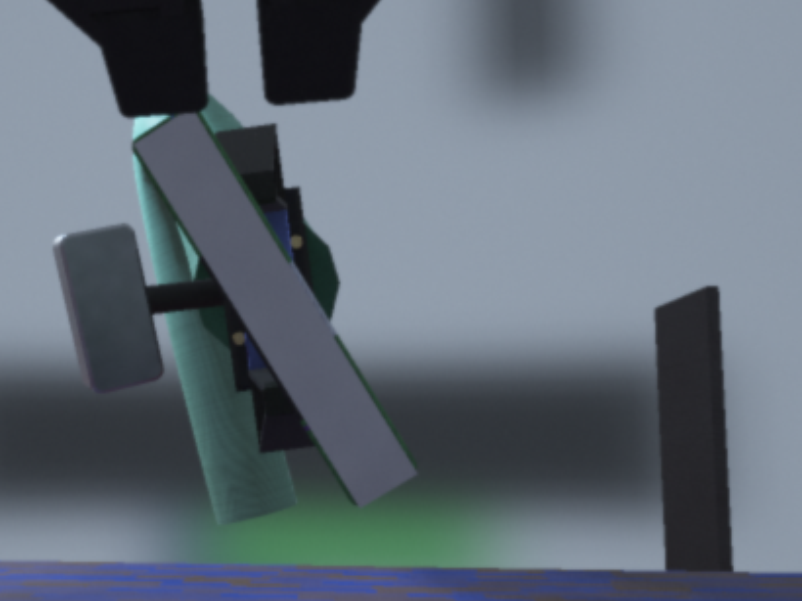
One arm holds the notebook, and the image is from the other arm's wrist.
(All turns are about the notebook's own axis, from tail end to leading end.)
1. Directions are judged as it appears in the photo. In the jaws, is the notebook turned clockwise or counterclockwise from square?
Counterclockwise
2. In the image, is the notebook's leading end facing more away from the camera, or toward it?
Toward
